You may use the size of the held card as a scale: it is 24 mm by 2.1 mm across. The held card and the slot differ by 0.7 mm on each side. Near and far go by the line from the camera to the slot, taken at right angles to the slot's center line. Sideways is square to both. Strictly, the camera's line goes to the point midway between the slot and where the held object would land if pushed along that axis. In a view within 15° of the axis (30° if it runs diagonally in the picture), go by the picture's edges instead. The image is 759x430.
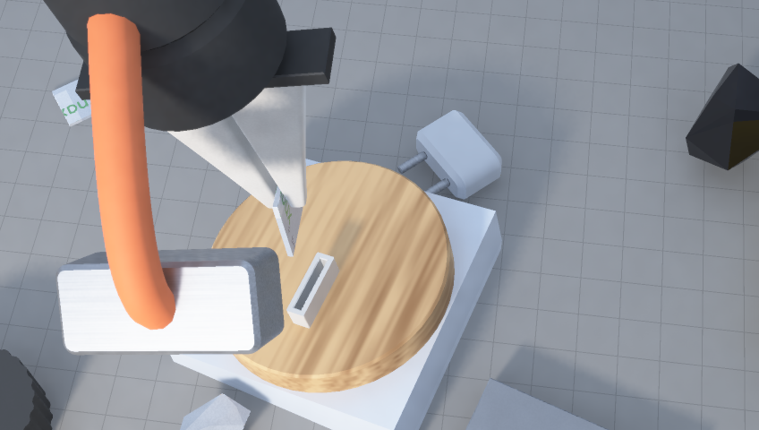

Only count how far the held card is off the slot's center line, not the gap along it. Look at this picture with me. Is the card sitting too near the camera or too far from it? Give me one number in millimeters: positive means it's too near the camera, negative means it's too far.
+4.4 mm

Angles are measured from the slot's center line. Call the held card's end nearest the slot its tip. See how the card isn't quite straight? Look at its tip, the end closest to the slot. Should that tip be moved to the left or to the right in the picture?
Right

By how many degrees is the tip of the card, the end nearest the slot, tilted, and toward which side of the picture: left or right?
5° to the left

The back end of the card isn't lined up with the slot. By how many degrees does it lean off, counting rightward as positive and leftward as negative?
+5°

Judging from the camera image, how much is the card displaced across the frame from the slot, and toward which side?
3.8 mm toward the right

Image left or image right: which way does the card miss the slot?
Image right

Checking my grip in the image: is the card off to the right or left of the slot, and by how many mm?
Right, 3.8 mm

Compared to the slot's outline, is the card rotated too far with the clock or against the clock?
against

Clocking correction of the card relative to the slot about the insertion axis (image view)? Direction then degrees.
CW 18 deg

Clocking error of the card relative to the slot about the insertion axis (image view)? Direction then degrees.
CCW 18 deg
